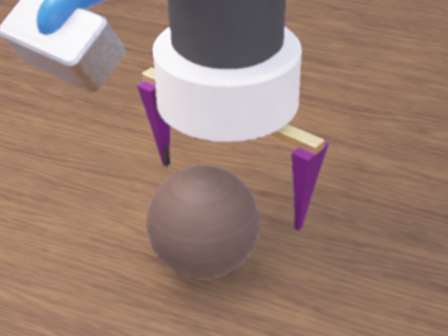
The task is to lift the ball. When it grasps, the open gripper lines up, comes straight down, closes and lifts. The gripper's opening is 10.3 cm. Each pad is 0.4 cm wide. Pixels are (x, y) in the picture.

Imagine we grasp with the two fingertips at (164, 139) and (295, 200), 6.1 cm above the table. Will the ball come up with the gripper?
No.
